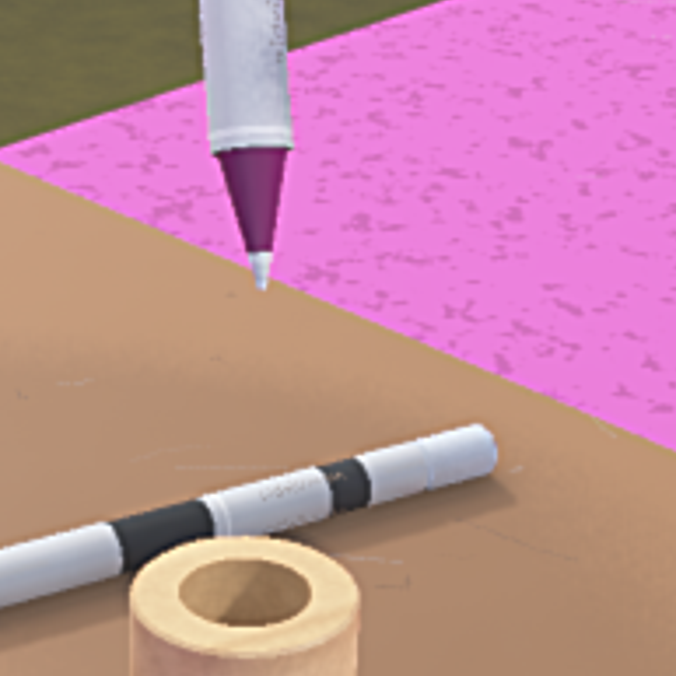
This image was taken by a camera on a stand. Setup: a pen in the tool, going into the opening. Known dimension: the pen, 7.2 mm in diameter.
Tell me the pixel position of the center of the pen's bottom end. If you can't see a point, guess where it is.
[262, 288]
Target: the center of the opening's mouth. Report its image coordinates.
[245, 591]
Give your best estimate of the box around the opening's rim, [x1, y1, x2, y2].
[178, 558, 311, 627]
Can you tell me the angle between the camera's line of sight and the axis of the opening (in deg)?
59°
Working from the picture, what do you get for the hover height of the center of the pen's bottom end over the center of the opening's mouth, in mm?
29.6 mm
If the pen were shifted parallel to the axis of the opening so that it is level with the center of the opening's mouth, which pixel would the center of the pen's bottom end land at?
[253, 585]
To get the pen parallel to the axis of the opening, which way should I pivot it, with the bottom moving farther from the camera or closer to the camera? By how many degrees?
Farther, 30°
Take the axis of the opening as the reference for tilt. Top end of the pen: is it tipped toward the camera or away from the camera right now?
away
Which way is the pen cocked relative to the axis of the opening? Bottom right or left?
Right
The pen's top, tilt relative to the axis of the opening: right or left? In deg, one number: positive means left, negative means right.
6
